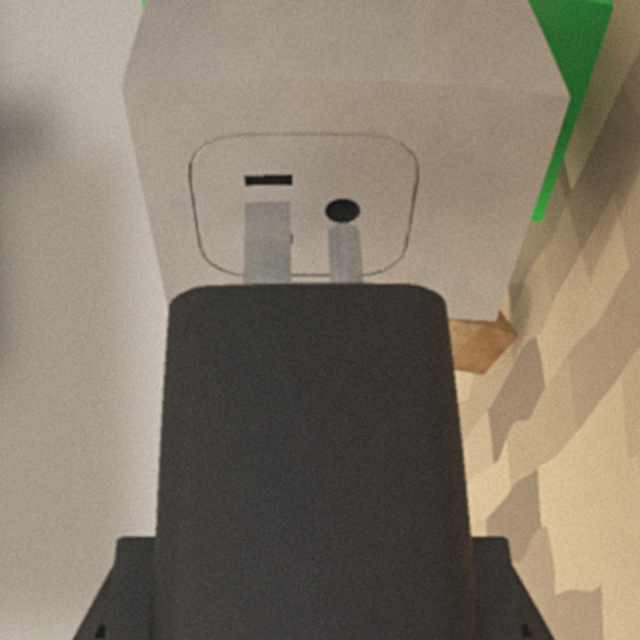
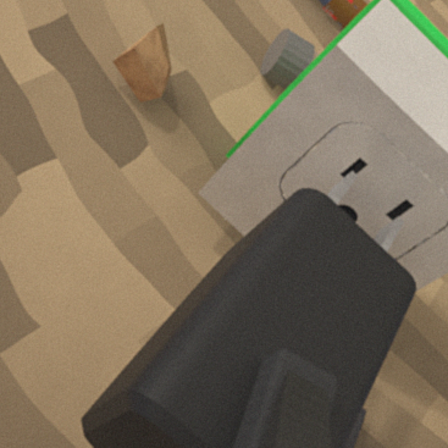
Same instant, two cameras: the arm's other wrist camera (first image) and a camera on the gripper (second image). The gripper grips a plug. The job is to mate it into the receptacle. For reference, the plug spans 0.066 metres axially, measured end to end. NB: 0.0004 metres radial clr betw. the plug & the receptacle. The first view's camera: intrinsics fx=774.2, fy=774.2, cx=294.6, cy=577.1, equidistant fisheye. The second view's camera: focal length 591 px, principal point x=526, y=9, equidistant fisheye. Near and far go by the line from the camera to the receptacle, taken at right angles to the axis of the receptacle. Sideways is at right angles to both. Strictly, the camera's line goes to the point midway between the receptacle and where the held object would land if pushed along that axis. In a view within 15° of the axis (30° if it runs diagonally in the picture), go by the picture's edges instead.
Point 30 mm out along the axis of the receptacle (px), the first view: x=305, y=369
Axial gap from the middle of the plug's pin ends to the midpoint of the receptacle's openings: 4 mm
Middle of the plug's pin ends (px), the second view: x=354, y=214
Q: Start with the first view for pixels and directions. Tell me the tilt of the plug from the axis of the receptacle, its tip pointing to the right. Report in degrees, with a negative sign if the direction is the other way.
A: -1
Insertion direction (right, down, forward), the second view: [0.09, -0.32, 0.94]
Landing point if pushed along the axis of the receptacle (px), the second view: x=361, y=201
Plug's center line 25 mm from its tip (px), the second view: x=299, y=293
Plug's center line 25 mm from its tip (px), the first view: x=307, y=373
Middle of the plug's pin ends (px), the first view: x=303, y=231
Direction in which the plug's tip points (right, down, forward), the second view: [0.15, -0.28, 0.95]
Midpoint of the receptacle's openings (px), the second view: x=362, y=201
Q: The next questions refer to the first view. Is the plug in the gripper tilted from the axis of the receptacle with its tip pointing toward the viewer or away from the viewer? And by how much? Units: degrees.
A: 4° toward
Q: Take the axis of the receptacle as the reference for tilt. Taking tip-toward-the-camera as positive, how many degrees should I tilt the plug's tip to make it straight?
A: -4 degrees
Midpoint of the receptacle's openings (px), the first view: x=303, y=210
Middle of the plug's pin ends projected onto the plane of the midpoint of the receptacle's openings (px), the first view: x=303, y=211
